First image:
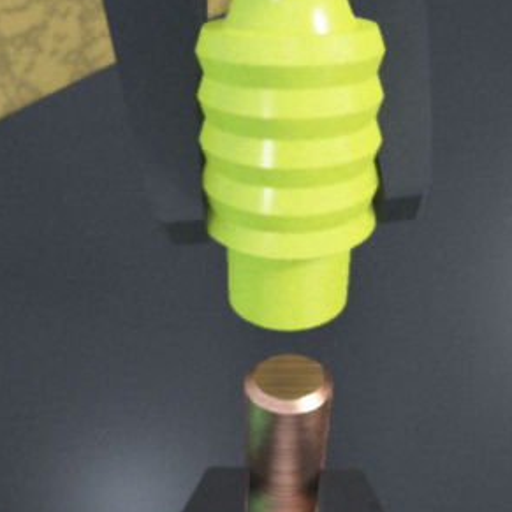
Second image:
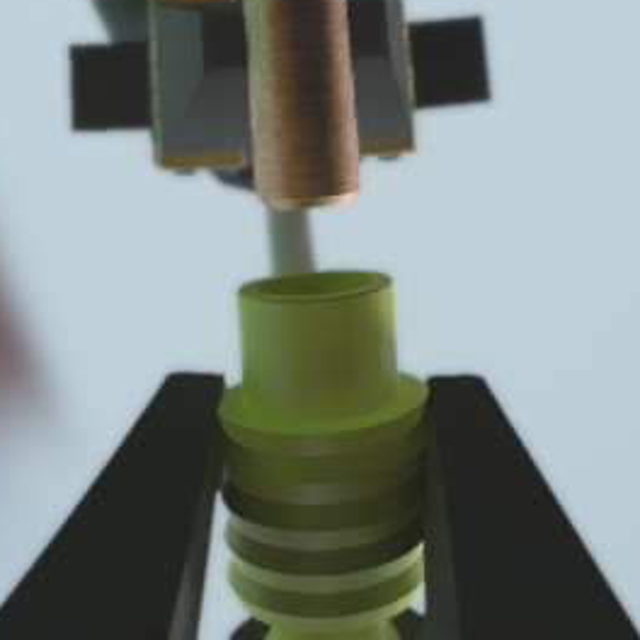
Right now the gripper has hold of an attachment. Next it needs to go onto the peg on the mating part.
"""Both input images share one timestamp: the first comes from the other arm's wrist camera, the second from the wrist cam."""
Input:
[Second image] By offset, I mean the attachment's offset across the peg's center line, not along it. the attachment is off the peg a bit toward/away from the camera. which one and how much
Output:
toward, 9 mm
